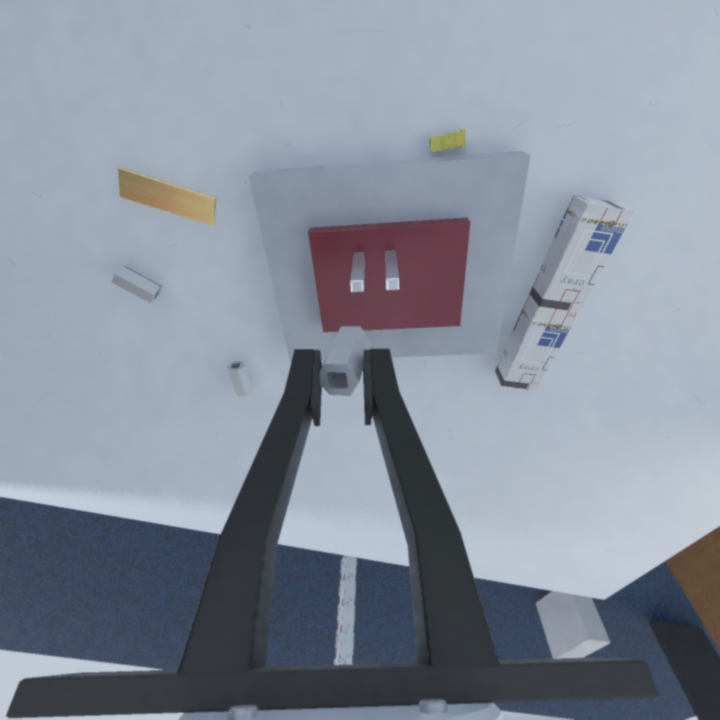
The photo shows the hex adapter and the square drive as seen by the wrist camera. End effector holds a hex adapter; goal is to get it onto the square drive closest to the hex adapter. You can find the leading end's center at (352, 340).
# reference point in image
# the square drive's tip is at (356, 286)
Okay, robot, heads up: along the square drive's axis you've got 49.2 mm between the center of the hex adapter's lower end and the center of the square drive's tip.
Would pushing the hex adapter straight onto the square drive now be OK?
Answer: No. Swing the hex adapter's tail end 9° right, pivoting on its leading end. Then guide it straight on.
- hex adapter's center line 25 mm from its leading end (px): (338, 378)
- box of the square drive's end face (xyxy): [351, 281, 362, 291]
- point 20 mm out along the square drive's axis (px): (355, 305)
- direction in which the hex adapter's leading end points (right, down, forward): [0.18, -0.55, 0.82]
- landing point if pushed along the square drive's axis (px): (356, 286)
